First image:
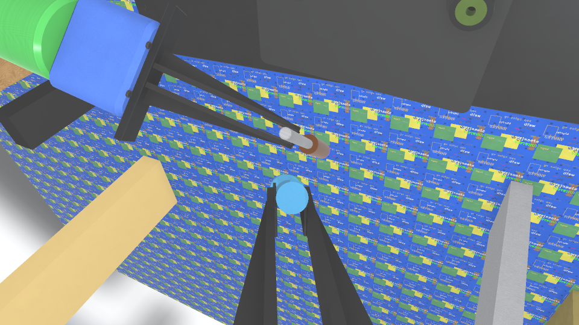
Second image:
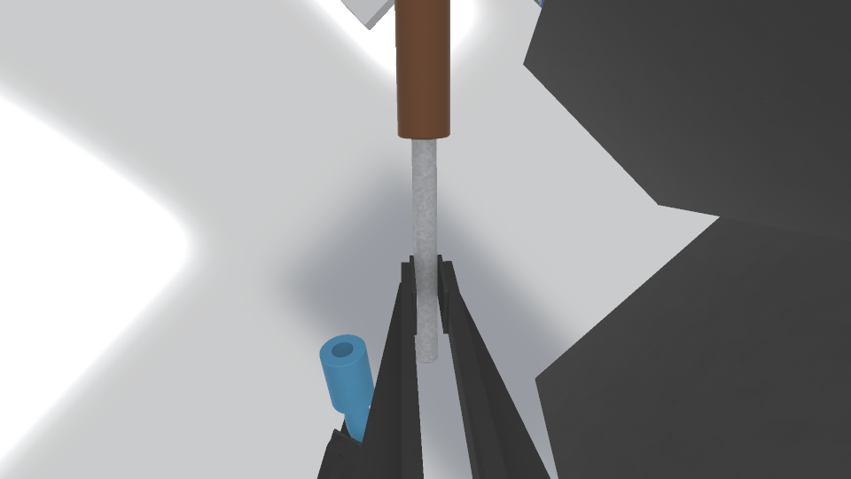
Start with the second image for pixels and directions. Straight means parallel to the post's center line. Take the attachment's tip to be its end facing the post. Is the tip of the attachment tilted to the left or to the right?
The tip is tilted to the left.
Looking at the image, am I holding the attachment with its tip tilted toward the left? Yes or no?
Yes
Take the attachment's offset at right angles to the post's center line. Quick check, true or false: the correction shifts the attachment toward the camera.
True
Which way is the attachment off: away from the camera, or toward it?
away
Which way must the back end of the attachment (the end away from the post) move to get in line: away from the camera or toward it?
Toward it
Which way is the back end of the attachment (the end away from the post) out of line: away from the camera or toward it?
Away from the camera
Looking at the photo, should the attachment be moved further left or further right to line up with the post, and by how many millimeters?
Further right, 28.1 mm
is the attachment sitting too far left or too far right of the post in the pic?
too far left
